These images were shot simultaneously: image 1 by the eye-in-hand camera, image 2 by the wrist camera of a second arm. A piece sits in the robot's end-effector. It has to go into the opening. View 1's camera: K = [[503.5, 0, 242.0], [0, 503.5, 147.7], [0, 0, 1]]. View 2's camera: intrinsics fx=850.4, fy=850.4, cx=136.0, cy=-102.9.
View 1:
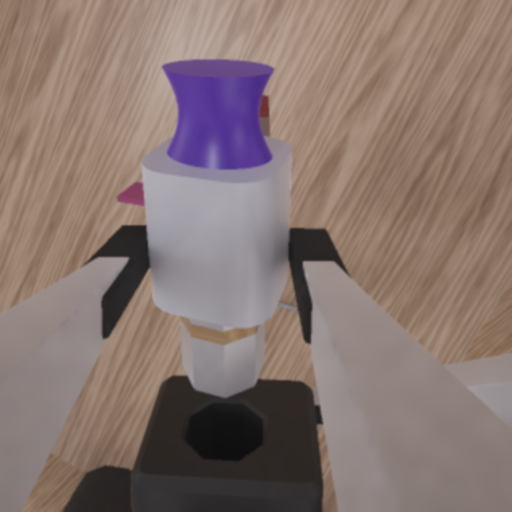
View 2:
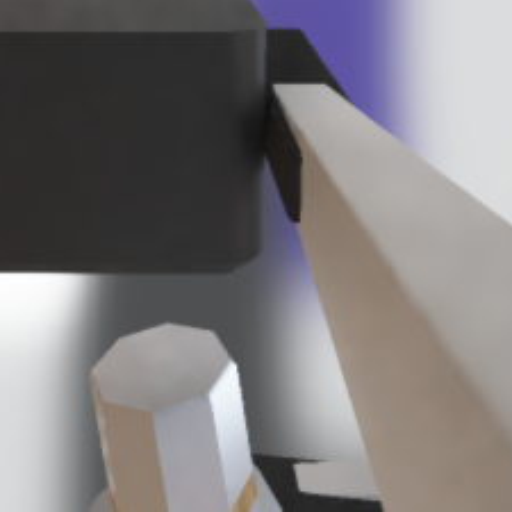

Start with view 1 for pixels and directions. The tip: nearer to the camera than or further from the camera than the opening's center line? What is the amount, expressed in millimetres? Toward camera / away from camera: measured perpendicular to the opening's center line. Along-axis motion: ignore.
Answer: nearer, 8.8 mm
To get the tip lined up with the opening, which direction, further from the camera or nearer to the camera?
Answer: further
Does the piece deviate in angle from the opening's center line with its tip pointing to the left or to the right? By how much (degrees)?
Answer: right, 0.9°
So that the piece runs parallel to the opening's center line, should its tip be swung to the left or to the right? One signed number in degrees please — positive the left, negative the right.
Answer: 0.9
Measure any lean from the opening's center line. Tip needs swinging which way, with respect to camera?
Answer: Toward the camera.
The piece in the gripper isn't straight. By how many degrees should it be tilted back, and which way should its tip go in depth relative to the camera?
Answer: 9.2°, tip toward the camera
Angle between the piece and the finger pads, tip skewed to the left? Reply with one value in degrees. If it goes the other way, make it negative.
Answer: -0.5
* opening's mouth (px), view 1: (225, 426)
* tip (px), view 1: (223, 366)
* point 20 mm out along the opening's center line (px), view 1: (225, 364)
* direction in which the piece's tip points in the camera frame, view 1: [0.00, 0.93, 0.36]
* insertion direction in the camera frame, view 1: [-0.01, 0.98, 0.20]
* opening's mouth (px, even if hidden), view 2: (98, 186)
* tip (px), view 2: (160, 364)
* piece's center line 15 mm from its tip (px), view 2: (177, 464)
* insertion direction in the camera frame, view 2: [0.00, -1.00, -0.06]
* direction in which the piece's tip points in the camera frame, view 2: [-0.16, -0.98, -0.06]
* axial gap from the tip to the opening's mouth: 25.5 mm
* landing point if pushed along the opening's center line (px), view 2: (161, 188)
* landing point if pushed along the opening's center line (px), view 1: (223, 451)
